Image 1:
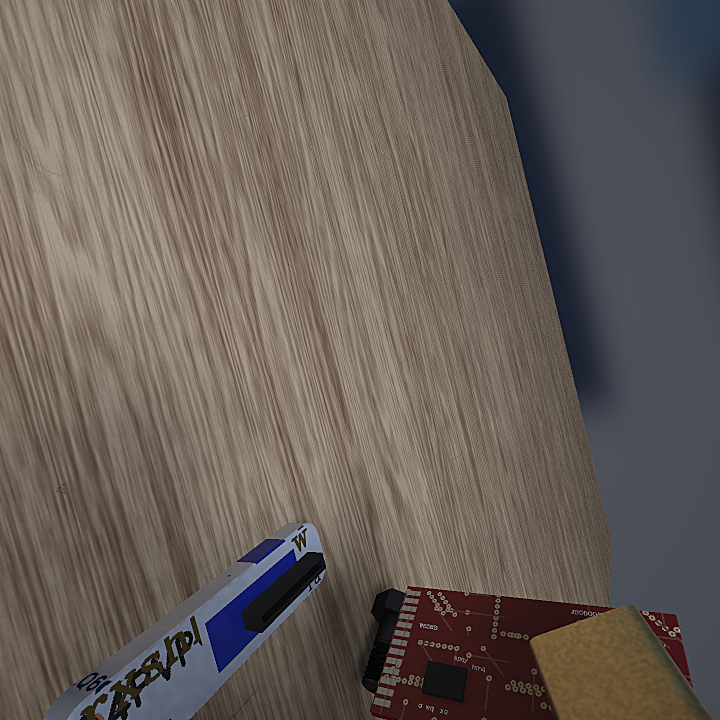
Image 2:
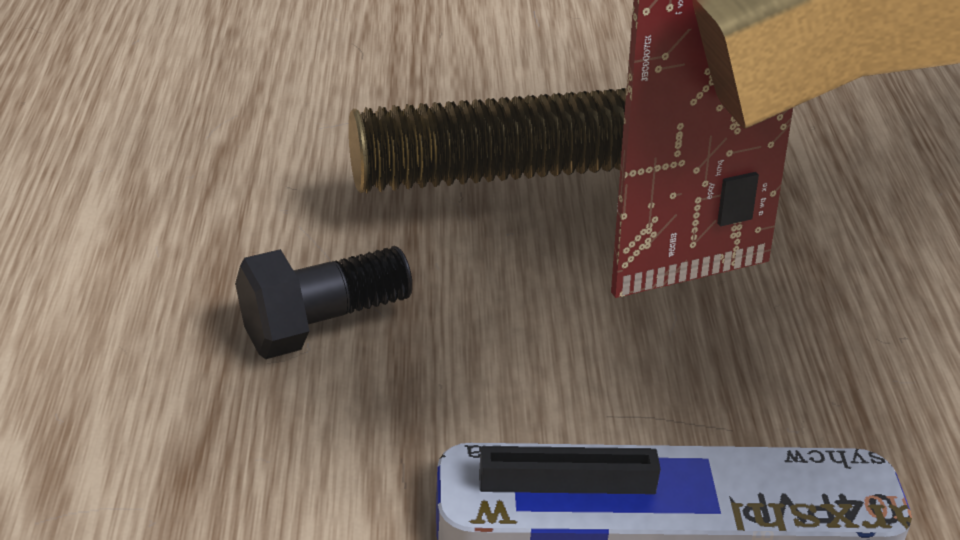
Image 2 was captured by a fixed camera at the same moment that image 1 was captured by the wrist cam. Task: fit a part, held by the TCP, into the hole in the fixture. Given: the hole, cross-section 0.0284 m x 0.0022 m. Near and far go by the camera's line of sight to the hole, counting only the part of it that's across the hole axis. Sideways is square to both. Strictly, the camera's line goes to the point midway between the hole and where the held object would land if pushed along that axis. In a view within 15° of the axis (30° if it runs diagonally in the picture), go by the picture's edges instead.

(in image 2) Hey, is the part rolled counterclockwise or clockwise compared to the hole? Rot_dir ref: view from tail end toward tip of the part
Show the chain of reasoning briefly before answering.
Across its tip, its midline runs from (613, 296) to (766, 259)
Matched to the hole, that would run from (604, 278) to (777, 276)
So it's rolled about 20° counterclockwise
=> counterclockwise
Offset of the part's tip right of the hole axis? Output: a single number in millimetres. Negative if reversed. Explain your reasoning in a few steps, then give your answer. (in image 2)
Tip at (691, 277), hole at (570, 458)
Gap along the axis ≈ 41.1 mm
Pushed straight in, it lands at (656, 459)
Its miss has a component of 85.0 px right
Scale that way ≈ 5.67 px/mm
Offset = 85.0 / 5.67 = 15.0 mm
=> 15.0
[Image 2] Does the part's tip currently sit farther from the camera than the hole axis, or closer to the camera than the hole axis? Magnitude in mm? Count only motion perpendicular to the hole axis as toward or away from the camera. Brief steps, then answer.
Image 2: tip at (691, 277), hole at (570, 458)
Image 1: tip at (391, 643), hole at (294, 588)
Let g be the gap along the axis, d the offset away from image 2's camera, and s the offset to the right in image 2
s ≈ 15.0 mm
In image 2 it looks 30.9 mm out along the axis: 0.71 g + 0.71 d - 0.03 s = 30.9
In image 1 it looks 8.9 mm across the axis (down is positive): 0.92 d + 0.39 s = 8.9
Solving: g = 40.8 mm, d = 3.3 mm
=> farther, 3.3 mm
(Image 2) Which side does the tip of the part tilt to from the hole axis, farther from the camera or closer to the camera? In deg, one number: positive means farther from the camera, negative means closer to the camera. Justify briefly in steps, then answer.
If it were straight, the part would be seen about 53° from end-on
It's seen about 56° from end-on
Its tail end leans 56 - 53 = 3° farther from the camera, so its tip points closer to the camera
=> -3
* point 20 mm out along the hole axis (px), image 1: (349, 594)
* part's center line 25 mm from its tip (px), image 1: (506, 664)
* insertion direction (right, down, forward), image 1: [-0.83, 0.19, 0.52]
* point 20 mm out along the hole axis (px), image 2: (581, 374)
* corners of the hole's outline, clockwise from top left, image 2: (490, 452), (648, 454), (650, 463), (490, 461)
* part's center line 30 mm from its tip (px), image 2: (711, 109)
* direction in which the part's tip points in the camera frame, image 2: [-0.01, 0.82, 0.57]
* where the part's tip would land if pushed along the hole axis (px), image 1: (259, 622)
